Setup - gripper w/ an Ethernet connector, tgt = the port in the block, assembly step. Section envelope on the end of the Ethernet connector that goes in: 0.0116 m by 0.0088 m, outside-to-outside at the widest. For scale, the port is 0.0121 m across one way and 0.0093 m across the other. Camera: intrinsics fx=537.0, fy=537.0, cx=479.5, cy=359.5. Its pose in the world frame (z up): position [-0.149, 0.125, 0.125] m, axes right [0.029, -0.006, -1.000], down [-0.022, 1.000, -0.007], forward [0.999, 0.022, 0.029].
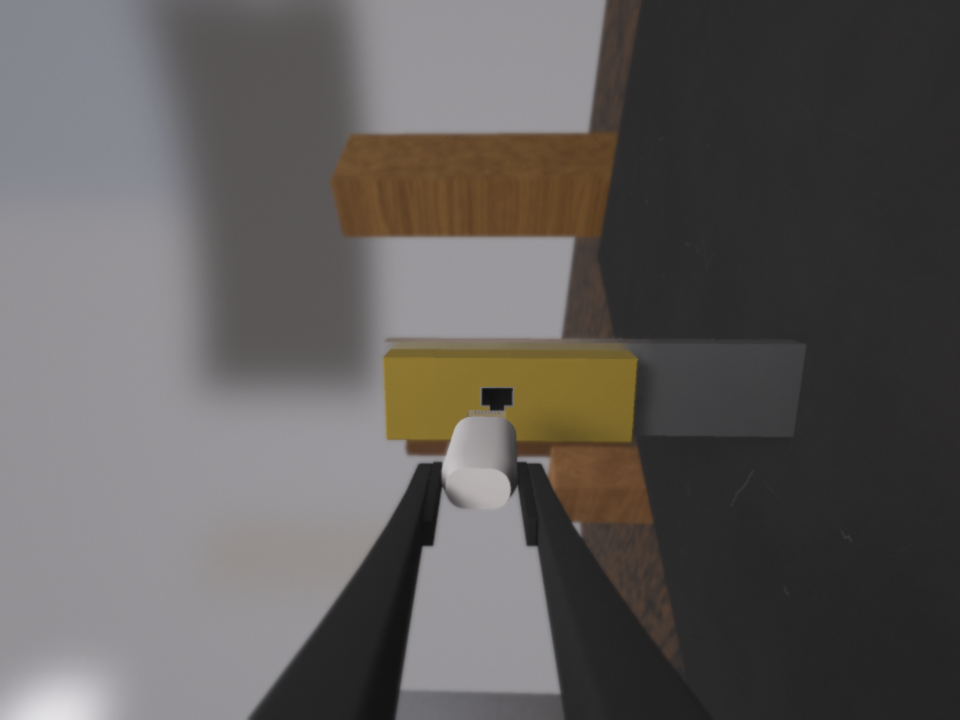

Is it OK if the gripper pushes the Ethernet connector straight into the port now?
Not yet. Tilt the Ethernet connector's rear end 2 degrees further from the camera, pivoting on its tip. Shift the Ethernet connector 3.2 mm to the right and 5.6 mm further from the camera. Then push it straight in.
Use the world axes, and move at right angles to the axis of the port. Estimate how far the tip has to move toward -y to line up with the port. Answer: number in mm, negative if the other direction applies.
-5.5
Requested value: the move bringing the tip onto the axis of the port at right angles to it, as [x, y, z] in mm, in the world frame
[1.2, 5.5, -3.1]
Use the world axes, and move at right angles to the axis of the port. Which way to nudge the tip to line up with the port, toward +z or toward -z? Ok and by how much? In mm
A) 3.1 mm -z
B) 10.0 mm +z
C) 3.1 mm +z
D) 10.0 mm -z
A
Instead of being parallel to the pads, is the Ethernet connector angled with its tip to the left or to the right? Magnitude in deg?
right, 3 degrees
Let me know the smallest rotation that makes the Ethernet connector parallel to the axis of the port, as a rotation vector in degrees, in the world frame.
[0, -1, -2]
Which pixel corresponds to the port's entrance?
[497, 396]
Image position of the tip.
[487, 420]
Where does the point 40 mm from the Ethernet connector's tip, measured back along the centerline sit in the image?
[480, 471]
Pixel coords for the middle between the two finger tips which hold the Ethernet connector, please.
[479, 472]
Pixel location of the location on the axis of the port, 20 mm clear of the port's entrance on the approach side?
[497, 413]
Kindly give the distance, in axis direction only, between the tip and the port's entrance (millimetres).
43.2 mm
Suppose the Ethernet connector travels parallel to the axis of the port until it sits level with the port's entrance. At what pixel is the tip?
[489, 382]
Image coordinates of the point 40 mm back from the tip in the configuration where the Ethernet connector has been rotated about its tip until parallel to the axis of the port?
[484, 477]
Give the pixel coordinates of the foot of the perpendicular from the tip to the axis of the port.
[497, 437]
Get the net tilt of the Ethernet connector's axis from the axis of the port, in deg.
3 degrees
